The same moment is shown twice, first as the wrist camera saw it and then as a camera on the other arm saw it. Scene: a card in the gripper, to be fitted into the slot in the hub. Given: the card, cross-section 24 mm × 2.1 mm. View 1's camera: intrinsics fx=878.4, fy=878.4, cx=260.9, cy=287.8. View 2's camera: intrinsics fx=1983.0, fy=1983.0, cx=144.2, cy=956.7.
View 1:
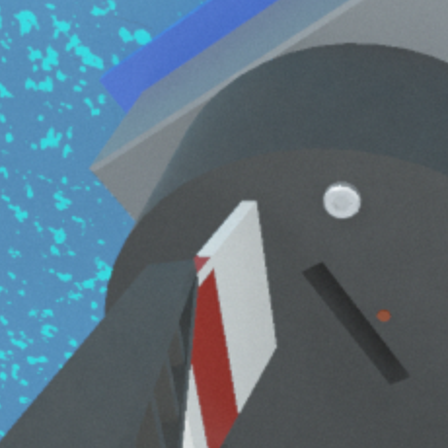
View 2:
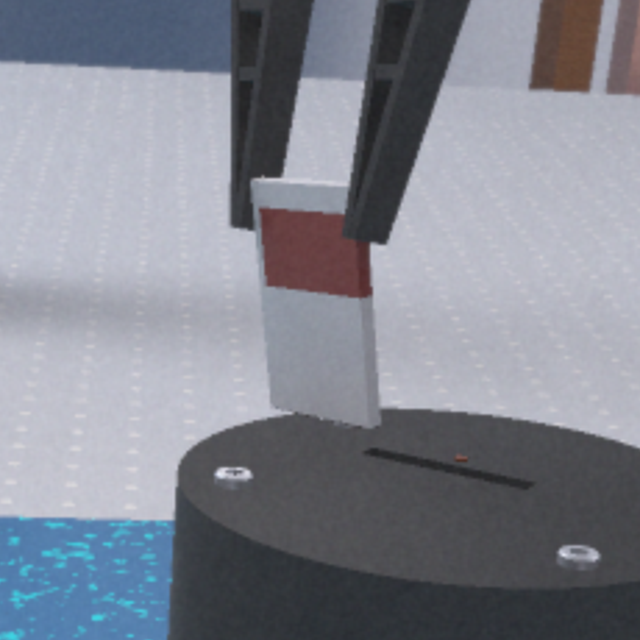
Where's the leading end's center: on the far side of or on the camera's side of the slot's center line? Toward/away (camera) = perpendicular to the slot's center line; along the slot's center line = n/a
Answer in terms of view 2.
far side
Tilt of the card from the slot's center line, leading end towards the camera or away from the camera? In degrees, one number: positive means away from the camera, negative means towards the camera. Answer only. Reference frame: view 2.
-2
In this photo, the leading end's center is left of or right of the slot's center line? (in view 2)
left
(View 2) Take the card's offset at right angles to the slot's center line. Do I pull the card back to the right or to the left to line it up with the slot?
right
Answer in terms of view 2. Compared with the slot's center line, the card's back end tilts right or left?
left
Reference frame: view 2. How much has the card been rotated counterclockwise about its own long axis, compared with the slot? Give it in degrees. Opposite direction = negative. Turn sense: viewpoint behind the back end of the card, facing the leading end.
-27
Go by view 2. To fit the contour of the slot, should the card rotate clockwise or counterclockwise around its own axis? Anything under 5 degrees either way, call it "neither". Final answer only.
counterclockwise
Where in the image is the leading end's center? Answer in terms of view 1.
(260, 276)
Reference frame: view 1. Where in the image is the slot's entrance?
(357, 325)
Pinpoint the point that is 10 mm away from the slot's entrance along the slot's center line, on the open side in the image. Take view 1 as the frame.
(351, 368)
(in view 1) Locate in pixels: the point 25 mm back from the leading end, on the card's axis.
(197, 369)
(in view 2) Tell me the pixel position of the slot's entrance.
(447, 468)
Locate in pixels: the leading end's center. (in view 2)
(324, 416)
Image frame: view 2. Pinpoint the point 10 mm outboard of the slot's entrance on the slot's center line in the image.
(456, 398)
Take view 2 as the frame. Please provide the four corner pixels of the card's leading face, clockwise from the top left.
(271, 408), (282, 404), (381, 426), (369, 429)
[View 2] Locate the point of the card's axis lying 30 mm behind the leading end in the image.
(307, 196)
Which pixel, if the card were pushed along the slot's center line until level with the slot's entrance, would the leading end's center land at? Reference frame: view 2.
(321, 451)
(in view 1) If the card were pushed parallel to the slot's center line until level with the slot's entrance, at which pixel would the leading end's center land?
(266, 256)
